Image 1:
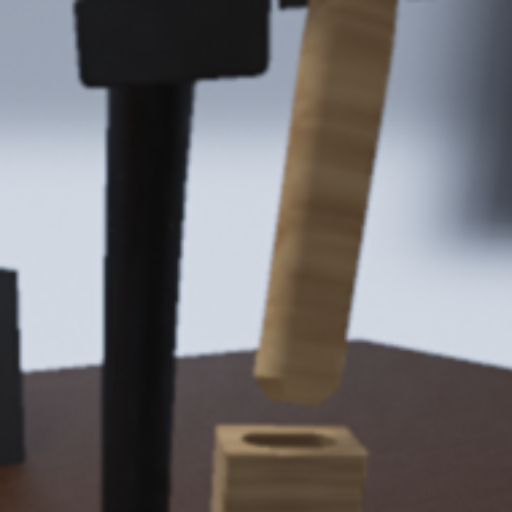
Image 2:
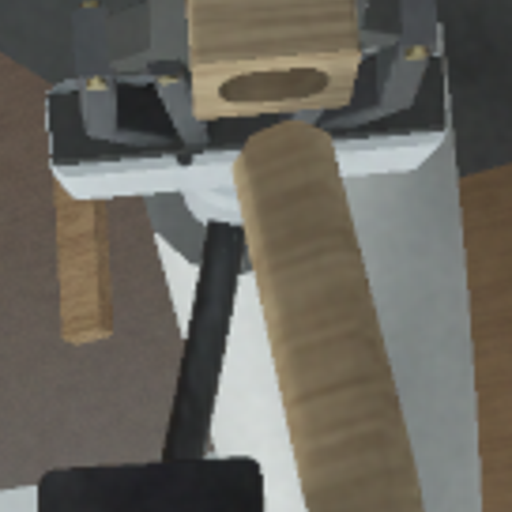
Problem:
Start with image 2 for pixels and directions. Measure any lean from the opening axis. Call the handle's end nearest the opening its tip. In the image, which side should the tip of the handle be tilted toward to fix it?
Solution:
Right
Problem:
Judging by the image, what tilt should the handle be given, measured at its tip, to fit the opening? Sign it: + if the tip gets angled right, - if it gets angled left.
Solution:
7°
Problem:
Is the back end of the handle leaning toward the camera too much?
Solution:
Yes
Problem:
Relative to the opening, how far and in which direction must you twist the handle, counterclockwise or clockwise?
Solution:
Twist it 19° clockwise.
